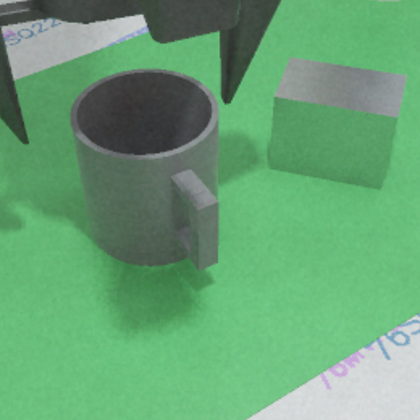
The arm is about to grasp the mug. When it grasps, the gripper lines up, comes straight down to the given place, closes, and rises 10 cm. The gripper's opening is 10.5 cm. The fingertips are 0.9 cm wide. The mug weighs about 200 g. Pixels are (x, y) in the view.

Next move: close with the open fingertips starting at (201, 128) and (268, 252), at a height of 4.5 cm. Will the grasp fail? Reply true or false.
true
